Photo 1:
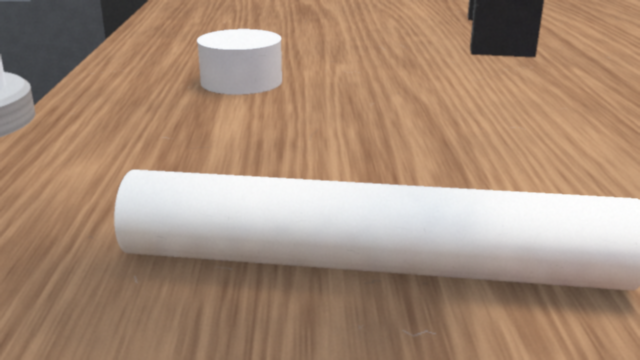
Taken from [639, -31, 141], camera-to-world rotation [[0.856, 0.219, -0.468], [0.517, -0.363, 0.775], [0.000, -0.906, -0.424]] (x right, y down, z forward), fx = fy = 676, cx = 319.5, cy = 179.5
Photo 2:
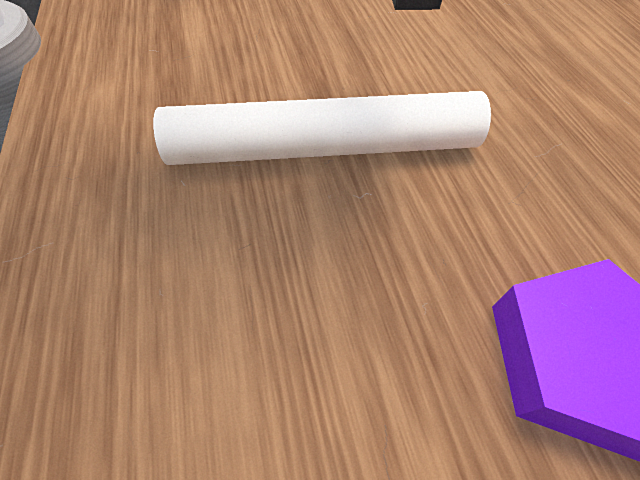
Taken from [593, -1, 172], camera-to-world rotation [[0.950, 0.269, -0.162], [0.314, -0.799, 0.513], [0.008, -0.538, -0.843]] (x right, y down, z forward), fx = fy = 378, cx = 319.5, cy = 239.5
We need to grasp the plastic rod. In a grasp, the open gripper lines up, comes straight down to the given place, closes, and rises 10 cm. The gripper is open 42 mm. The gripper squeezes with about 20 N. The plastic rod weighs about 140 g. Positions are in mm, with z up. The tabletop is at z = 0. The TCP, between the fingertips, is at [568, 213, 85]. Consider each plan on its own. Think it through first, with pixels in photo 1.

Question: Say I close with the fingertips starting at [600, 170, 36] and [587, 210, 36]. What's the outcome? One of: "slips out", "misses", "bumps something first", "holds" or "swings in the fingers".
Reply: Open fingertips: [537, 220] and [530, 168]
Their height above the table: 36 mm
Way in: clear.
Between the pads: nothing. They close 3 mm short of it.
Answer: misses

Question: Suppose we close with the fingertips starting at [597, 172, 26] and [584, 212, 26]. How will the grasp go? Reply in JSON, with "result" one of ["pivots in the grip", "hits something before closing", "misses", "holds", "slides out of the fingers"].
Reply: Open fingertips: [525, 242] and [521, 189]
Their height above the table: 26 mm
Way in: clear.
The fingers overlap it by 7 mm from their tips.
They meet a corner or a slope.
That's too steep for friction to hold.
Answer: {"result": "slides out of the fingers"}

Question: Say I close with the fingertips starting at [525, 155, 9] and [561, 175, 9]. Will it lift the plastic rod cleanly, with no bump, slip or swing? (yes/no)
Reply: Open fingertips: [314, 252] and [426, 253]
Their height above the table: 9 mm
Way in: a finger hits the plastic rod at [313, 185].
Answer: no

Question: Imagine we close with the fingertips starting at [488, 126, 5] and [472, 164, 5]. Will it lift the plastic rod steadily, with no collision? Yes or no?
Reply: Open fingertips: [190, 268] and [220, 215]
Their height above the table: 5 mm
Way in: clear.
The fingers overlap it by 28 mm from their tips.
Width at the pads: 32 mm
Once gripped, the pads press on it head-on.
Weight: about 140 g
Center of mass: [371, 227], 65 mm horizontally from the middle of where it's gripped
The pads can hold that.
Answer: Yes

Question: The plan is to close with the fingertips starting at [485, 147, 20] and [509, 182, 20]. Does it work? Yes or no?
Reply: Open fingertips: [217, 207] and [316, 188]
Their height above the table: 20 mm
Way in: a finger hits the plastic rod at [215, 179].
Answer: No
